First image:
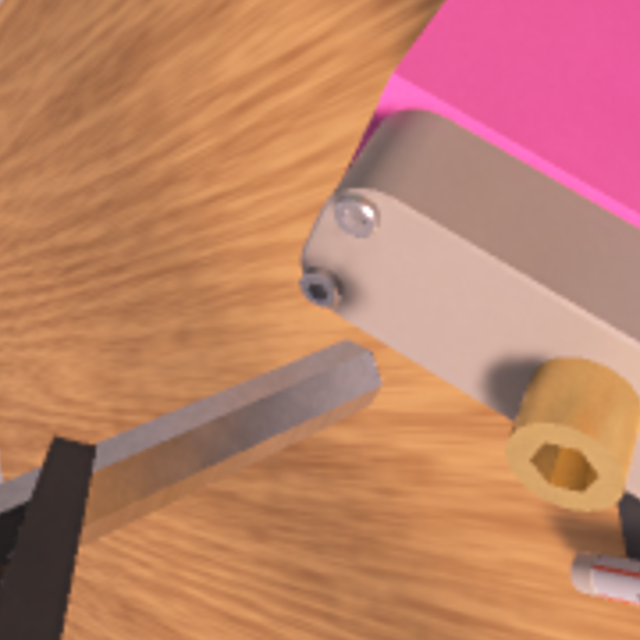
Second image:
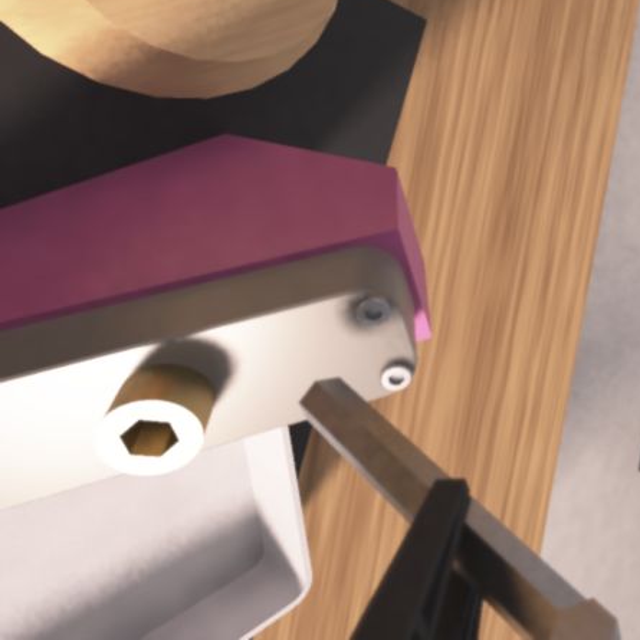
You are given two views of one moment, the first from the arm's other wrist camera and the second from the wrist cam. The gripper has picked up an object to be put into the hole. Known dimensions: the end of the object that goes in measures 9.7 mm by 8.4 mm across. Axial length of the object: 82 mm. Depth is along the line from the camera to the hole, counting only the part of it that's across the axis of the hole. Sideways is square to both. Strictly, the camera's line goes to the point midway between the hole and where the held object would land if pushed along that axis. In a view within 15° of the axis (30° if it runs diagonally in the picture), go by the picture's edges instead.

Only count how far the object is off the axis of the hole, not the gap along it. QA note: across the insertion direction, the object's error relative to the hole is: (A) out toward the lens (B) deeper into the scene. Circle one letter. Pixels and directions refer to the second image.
A

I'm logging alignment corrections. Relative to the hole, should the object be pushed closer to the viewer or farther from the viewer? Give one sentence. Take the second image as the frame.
It should be pushed farther from the viewer.

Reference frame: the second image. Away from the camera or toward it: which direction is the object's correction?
Away from the camera.

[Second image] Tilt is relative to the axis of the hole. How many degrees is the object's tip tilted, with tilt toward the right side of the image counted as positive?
-28°

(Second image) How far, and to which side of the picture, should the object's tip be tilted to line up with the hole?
28° to the right

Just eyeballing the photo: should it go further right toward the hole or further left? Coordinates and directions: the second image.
It should go further left.
